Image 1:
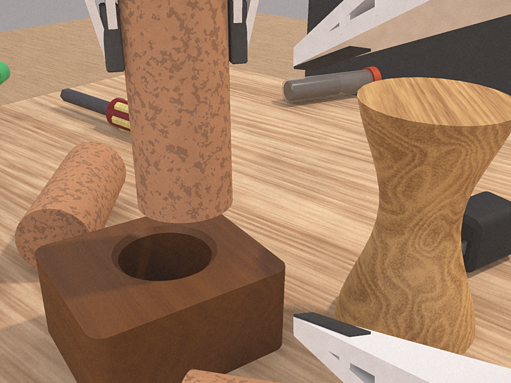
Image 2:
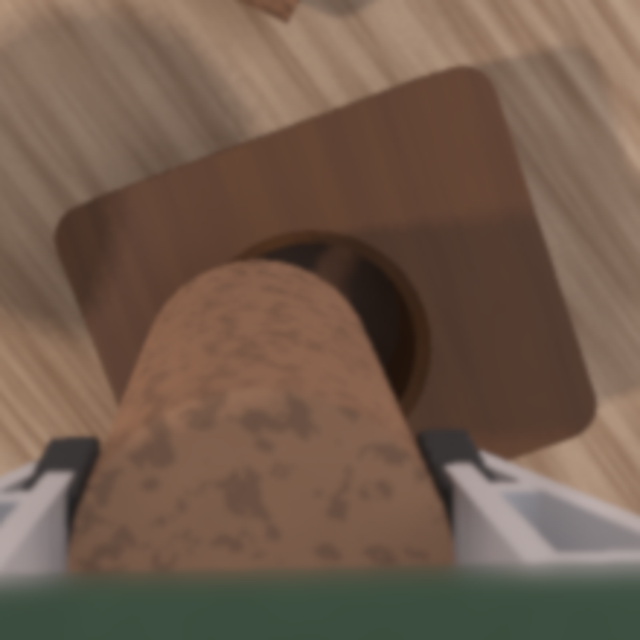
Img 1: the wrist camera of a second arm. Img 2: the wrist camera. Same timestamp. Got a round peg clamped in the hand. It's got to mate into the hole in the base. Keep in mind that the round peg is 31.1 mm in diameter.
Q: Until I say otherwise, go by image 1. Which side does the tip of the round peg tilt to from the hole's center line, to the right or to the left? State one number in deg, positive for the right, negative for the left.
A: 1
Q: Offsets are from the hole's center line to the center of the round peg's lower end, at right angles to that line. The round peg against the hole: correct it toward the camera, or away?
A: toward the camera
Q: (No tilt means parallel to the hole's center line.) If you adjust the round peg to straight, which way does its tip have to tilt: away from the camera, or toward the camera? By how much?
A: Away from the camera, 2 degrees
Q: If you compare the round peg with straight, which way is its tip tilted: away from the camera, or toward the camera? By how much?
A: Toward the camera, 2 degrees
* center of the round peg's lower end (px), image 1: [185, 201]
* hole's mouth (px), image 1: [165, 250]
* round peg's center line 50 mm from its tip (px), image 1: [176, 49]
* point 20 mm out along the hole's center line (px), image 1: [161, 198]
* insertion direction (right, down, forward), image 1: [-0.01, 0.90, 0.44]
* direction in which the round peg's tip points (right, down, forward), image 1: [0.01, 0.91, 0.41]
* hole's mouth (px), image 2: [310, 350]
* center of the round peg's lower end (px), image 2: [257, 375]
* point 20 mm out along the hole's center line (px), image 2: [315, 377]
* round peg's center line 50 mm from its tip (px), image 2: [259, 494]
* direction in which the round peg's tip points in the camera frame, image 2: [-0.01, -0.21, 0.98]
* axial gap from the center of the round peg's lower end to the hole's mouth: 18 mm
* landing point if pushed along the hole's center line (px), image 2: [258, 351]
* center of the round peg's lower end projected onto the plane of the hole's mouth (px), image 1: [187, 248]
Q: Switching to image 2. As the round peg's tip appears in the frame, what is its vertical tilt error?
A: Tip tilted up
